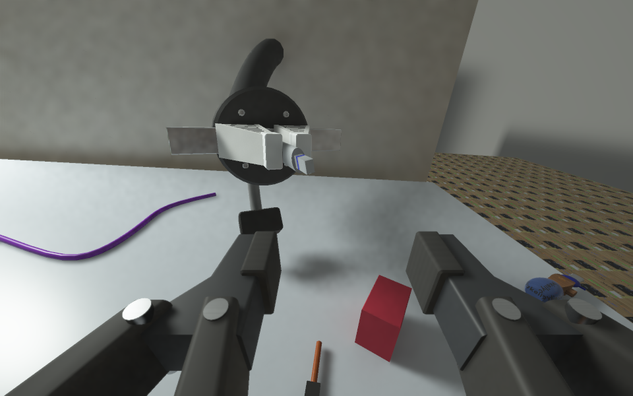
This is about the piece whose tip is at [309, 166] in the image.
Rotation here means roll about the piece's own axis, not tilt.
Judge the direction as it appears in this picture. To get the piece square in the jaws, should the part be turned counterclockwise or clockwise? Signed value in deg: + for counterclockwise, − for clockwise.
-11
